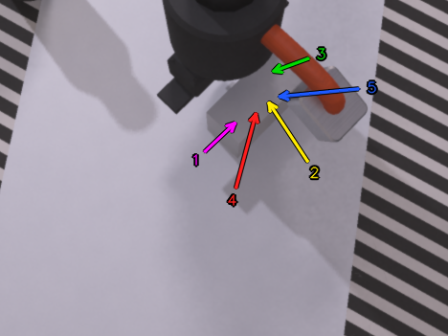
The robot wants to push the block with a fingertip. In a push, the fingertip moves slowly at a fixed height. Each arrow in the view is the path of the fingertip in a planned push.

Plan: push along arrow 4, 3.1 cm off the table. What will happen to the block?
It slides, and turns clockwise by about 20° (seen from above).
